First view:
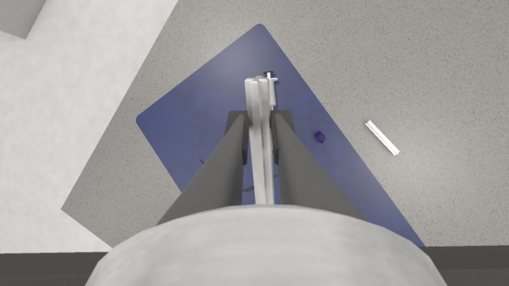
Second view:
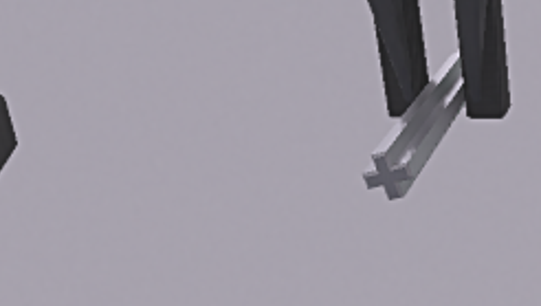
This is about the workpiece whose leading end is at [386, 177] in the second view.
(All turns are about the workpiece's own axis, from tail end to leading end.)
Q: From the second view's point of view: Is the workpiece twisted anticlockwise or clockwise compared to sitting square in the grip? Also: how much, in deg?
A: 14.7° anticlockwise
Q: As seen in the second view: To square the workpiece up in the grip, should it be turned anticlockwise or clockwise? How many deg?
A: 14.7° clockwise
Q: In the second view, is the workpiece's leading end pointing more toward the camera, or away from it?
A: Toward
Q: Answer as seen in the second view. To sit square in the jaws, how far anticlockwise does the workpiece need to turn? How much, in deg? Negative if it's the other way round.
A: -14.7
